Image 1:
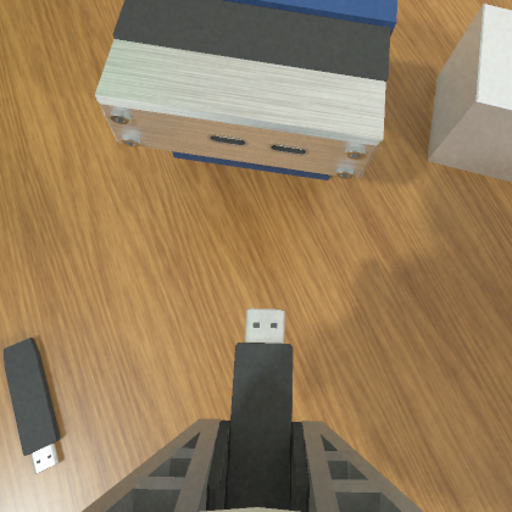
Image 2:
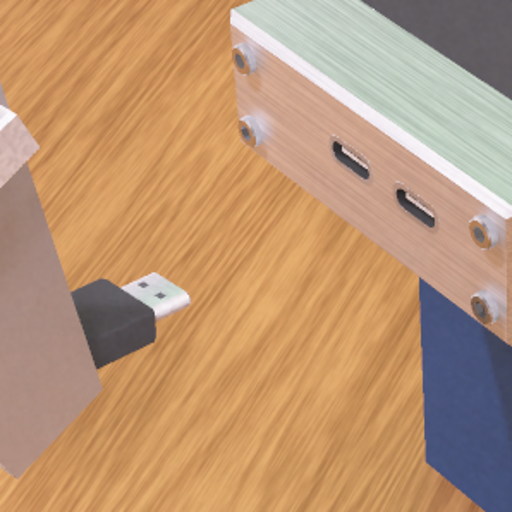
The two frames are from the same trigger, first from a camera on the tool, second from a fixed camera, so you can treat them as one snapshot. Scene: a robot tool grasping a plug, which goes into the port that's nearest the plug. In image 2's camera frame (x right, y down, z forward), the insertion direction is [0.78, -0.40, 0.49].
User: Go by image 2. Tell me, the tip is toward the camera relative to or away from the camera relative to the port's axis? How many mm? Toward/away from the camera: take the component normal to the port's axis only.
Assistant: 3.1 mm toward

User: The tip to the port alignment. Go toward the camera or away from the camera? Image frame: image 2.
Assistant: away

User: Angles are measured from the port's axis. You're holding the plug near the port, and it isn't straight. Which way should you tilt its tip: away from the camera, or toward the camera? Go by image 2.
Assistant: toward

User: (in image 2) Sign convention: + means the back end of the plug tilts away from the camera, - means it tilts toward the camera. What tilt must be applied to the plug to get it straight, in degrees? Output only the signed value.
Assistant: +7

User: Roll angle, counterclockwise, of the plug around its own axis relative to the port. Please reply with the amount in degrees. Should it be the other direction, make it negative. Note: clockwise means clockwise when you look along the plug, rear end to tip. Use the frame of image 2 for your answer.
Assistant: 3

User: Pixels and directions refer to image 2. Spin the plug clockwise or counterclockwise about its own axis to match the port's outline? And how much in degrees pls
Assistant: 3° clockwise
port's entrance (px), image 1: [288, 149]
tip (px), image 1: [265, 310]
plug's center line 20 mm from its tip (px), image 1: [261, 416]
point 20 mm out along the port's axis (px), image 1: [278, 224]
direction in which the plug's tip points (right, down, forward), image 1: [0.02, -0.86, 0.50]
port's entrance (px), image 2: [415, 207]
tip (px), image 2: [172, 289]
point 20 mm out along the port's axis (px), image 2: [301, 261]
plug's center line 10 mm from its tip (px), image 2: [112, 317]
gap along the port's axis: 40.6 mm
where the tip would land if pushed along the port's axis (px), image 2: [413, 177]
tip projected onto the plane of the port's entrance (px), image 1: [289, 140]

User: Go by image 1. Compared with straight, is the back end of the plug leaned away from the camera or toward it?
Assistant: Toward the camera
